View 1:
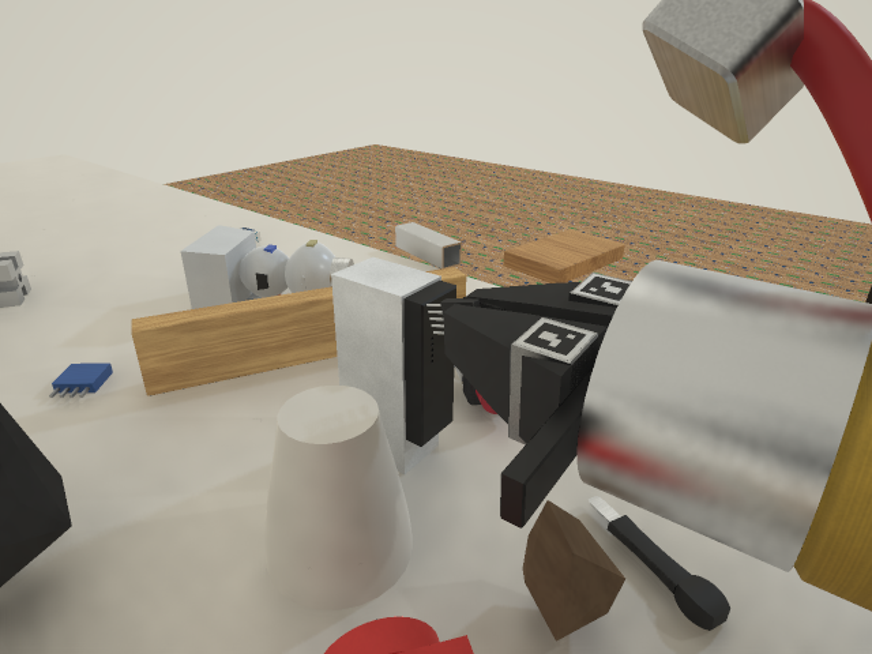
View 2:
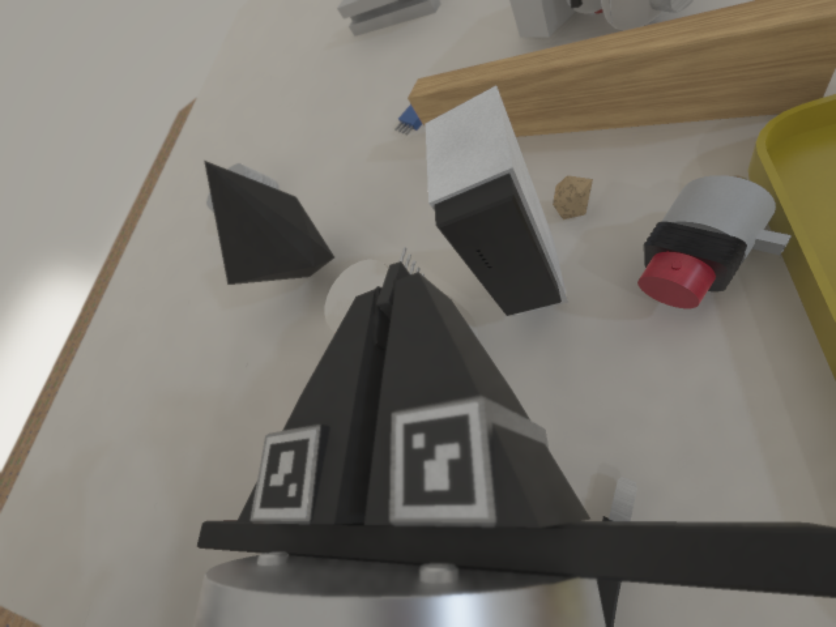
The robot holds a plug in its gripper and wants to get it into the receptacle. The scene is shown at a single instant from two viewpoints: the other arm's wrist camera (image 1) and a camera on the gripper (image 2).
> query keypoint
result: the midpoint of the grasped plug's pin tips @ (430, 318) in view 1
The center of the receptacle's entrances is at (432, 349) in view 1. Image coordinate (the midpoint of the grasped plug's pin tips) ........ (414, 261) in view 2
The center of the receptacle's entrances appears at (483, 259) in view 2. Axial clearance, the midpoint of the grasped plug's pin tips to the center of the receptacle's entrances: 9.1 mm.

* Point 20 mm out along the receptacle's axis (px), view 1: (475, 365)
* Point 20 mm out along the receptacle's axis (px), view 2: (490, 314)
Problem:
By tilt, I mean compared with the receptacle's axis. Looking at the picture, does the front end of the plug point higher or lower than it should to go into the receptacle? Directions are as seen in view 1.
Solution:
lower
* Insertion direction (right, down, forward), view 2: [-0.02, -0.88, 0.47]
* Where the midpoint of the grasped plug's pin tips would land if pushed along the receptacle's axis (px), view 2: (413, 236)
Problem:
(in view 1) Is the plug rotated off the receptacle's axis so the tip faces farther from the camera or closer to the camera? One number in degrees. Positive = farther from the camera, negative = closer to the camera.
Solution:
12
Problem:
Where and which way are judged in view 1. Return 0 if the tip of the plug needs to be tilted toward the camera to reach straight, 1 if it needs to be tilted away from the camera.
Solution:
0
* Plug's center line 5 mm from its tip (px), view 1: (441, 319)
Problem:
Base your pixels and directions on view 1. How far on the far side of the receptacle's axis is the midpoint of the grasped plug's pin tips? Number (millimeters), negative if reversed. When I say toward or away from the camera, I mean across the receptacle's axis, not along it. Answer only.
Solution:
-23.2
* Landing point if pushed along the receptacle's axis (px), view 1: (410, 311)
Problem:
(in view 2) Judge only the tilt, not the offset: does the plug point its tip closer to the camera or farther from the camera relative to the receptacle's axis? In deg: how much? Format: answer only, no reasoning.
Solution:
Farther, 14°
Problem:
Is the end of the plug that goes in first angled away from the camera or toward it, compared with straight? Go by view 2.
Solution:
away
